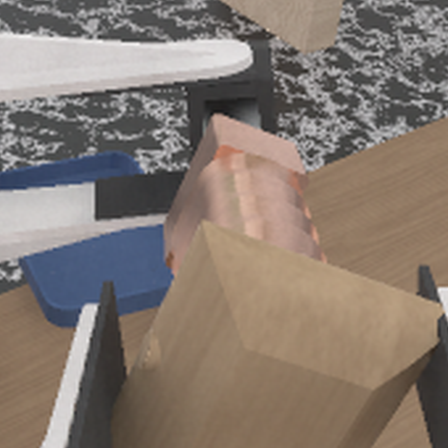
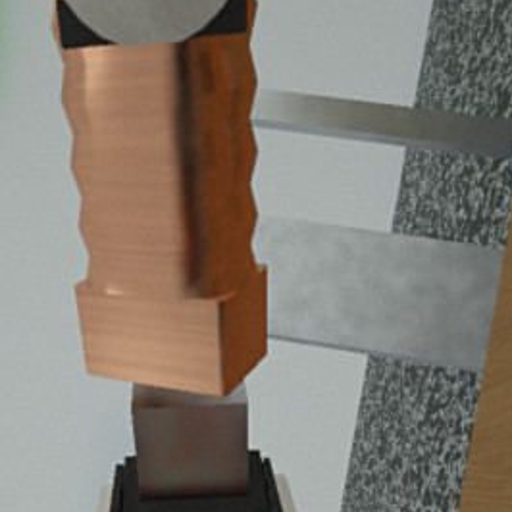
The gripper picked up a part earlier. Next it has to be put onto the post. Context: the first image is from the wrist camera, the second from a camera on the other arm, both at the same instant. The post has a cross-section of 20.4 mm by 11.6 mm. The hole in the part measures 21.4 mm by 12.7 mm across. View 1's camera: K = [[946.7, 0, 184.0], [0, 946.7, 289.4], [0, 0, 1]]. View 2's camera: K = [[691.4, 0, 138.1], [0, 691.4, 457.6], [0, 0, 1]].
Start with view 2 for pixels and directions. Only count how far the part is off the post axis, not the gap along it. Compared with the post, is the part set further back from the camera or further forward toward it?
Further forward
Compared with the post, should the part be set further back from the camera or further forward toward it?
Further back
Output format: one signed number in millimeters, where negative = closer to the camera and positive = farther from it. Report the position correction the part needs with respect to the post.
1
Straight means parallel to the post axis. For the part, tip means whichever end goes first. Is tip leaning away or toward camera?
toward
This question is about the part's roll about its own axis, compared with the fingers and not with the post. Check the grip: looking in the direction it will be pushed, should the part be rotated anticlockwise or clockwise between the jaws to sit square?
It should be rotated anticlockwise between the jaws.
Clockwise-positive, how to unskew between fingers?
-28°
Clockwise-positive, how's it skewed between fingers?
+28°
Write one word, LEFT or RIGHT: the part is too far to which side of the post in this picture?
LEFT
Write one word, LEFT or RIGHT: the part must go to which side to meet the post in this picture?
RIGHT
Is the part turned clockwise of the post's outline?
Yes.
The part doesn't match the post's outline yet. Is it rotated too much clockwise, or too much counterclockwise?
It's rotated too much clockwise.
